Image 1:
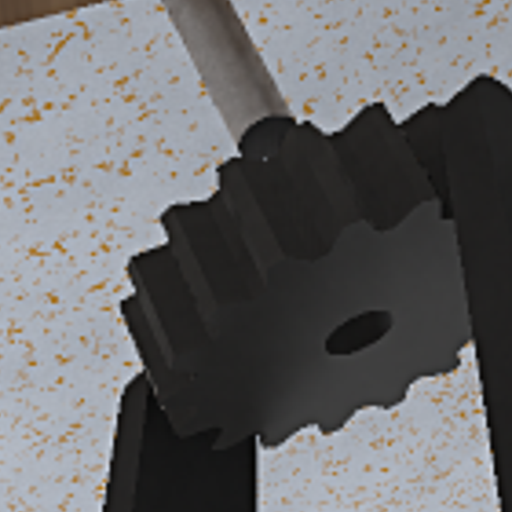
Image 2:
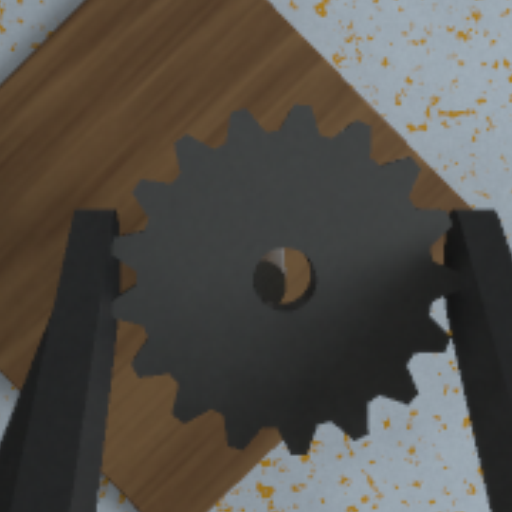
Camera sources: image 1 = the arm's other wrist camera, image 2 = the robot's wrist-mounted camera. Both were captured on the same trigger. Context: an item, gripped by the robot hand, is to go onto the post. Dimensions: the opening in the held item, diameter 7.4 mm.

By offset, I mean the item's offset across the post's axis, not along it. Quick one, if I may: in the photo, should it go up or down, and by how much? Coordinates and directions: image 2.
Down, 2.9 mm
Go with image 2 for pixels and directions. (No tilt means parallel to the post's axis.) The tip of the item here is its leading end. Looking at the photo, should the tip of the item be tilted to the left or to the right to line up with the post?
To the right.
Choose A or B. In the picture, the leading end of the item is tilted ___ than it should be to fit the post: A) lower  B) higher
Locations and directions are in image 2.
A
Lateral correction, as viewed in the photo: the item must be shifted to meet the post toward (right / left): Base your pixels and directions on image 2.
Left
